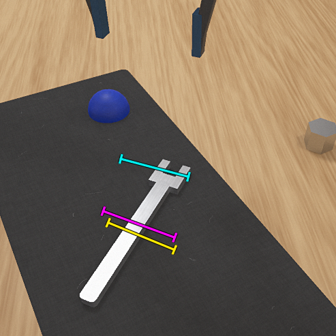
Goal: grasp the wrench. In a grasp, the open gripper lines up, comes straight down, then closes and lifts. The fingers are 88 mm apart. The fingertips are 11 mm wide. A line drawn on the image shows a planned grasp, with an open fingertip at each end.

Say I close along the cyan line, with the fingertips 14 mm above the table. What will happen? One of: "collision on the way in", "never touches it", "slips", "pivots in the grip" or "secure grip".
never touches it
